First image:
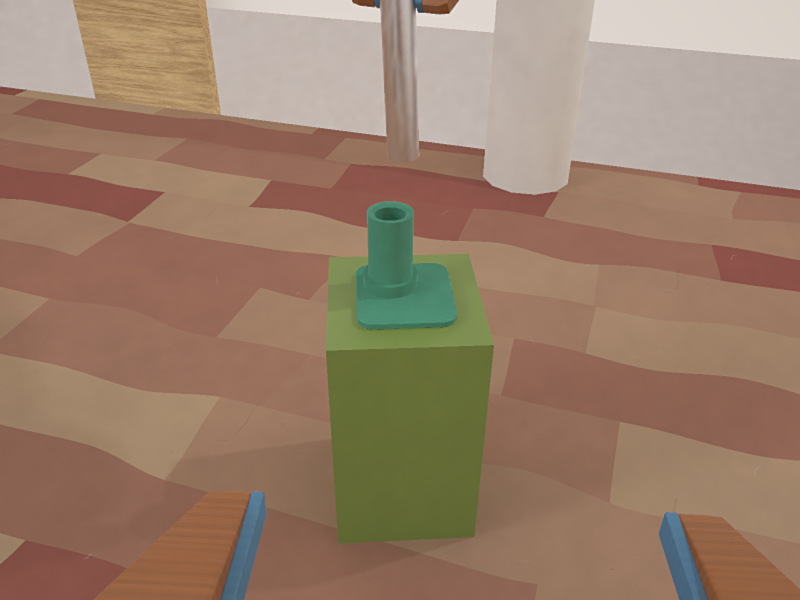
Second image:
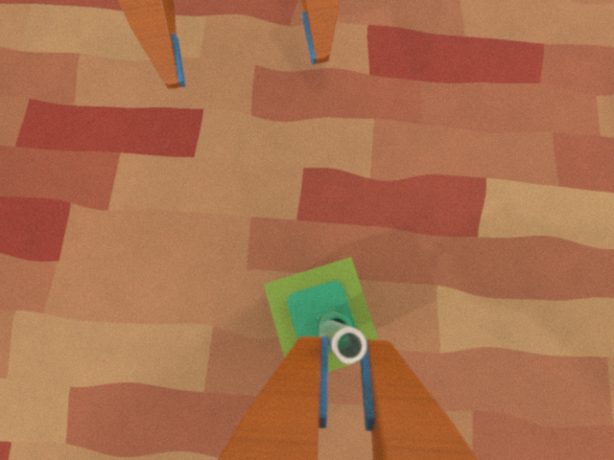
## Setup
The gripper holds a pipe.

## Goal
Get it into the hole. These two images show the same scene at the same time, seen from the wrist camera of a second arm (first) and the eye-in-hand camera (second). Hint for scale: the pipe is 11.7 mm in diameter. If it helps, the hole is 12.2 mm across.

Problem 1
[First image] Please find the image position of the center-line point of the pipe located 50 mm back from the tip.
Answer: (398, 12)
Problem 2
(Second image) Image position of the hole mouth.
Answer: (336, 329)
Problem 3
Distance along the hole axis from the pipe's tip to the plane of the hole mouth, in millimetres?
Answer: 24 mm
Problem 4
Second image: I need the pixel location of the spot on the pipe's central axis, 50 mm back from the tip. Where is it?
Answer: (343, 341)
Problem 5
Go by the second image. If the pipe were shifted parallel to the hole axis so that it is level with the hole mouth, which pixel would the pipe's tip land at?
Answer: (328, 328)
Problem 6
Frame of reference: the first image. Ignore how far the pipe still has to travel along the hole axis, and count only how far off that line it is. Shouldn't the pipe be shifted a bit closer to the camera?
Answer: No
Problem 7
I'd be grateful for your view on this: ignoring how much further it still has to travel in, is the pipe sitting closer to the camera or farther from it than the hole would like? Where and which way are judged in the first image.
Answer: closer
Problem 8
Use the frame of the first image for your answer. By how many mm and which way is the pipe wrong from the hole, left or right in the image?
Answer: 5 mm right
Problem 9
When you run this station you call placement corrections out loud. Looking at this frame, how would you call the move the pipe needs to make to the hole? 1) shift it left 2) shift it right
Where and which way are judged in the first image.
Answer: 1
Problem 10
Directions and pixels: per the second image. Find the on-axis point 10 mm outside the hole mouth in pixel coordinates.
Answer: (338, 330)
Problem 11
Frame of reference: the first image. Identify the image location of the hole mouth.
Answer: (390, 211)
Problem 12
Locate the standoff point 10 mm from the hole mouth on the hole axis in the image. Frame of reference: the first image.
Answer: (390, 188)
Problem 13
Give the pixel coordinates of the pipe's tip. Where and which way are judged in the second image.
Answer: (330, 332)
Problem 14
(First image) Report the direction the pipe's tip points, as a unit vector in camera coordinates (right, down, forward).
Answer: [0.04, 0.82, 0.57]
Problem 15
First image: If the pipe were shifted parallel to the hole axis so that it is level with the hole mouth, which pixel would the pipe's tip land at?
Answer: (402, 213)
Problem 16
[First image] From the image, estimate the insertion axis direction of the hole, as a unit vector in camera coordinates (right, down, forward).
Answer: [-0.01, 0.83, 0.56]
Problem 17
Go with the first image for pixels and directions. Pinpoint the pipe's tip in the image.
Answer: (403, 155)
